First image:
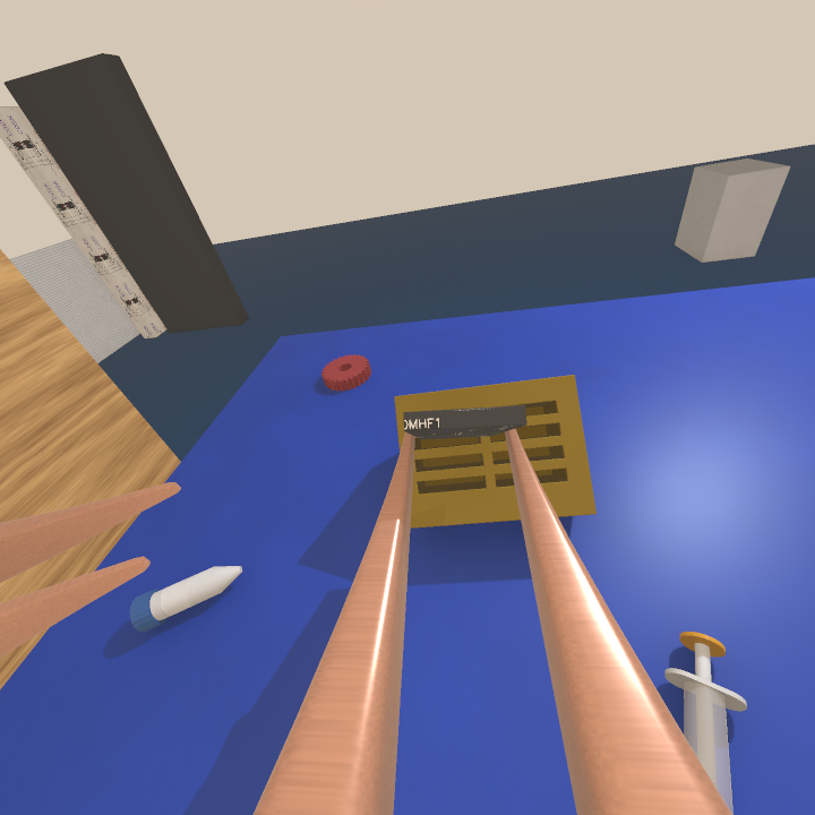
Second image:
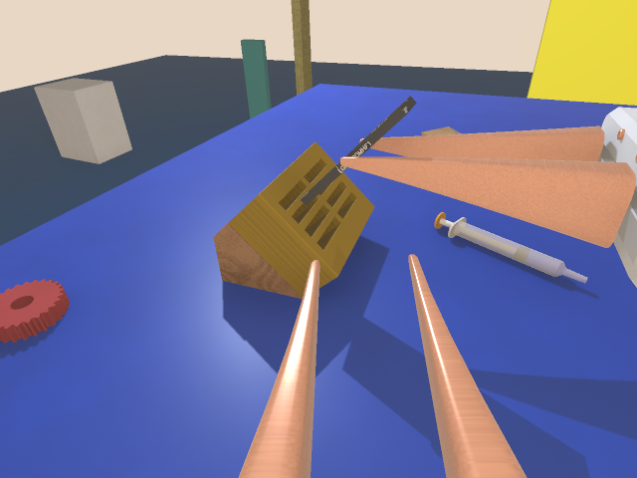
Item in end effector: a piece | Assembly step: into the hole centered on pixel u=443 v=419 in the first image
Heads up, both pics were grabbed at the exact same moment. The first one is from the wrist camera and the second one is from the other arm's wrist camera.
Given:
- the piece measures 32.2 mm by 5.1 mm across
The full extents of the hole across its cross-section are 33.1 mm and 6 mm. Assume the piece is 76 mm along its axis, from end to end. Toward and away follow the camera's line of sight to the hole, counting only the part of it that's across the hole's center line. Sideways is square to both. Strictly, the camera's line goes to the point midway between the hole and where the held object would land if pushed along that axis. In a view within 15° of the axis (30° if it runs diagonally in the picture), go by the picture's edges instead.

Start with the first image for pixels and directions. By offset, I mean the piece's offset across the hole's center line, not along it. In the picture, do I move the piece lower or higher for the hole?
Move it higher in the picture.

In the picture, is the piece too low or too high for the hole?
It's too low in the picture.

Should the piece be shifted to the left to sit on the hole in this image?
Yes

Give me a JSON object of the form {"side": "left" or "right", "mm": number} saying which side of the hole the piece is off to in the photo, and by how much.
{"side": "right", "mm": 6.0}

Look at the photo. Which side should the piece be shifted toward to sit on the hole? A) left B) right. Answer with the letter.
A

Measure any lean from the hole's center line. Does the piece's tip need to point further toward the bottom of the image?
No

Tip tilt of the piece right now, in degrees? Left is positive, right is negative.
+3°

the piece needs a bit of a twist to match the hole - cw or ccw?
ccw

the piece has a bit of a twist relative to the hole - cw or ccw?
cw

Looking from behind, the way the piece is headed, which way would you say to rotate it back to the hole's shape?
Counterclockwise.
